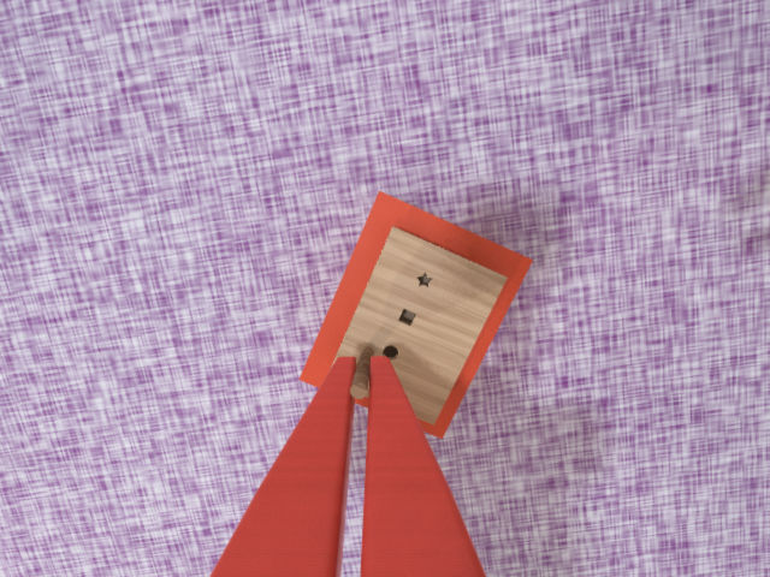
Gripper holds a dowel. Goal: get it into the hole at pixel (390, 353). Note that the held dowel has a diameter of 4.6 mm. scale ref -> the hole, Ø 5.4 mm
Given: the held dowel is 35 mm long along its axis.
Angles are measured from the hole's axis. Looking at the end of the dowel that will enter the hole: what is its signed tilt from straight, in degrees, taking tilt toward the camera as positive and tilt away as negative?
-2°

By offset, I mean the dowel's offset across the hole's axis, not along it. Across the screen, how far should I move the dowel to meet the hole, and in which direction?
8.3 mm to the right
